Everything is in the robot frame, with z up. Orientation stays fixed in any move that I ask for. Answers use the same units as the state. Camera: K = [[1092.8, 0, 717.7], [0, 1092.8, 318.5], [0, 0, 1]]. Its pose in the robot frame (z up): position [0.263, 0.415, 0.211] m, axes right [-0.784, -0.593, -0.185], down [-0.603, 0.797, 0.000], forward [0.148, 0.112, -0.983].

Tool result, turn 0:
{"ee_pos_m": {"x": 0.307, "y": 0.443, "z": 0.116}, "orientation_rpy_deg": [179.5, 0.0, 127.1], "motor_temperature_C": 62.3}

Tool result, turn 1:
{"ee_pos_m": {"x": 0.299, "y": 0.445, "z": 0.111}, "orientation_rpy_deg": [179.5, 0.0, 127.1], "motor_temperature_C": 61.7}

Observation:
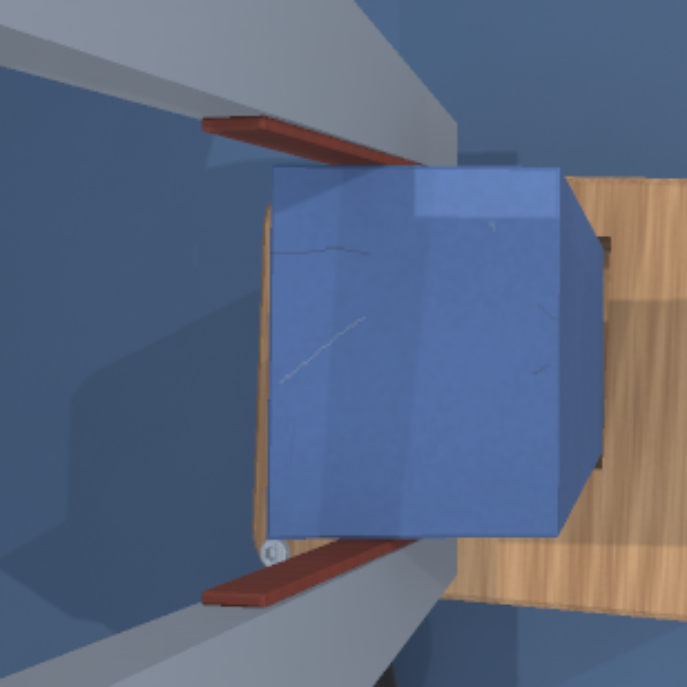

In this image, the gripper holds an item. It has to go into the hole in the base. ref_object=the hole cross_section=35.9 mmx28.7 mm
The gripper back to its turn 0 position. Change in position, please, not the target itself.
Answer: {"x": 0.008, "y": -0.002, "z": 0.005}
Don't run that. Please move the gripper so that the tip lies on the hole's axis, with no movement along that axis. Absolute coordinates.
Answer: {"x": 0.301, "y": 0.446, "z": 0.111}
